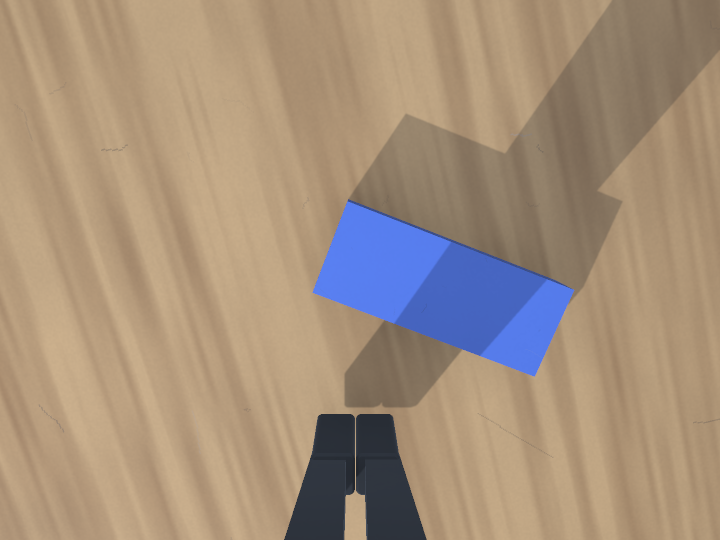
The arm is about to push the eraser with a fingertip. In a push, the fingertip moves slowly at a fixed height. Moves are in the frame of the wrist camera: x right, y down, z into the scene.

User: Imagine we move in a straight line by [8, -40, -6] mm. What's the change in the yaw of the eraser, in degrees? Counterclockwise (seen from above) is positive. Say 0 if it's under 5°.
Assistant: -31

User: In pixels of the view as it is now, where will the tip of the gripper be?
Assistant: [390, 266]

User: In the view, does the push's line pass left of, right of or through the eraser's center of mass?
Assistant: Left of it
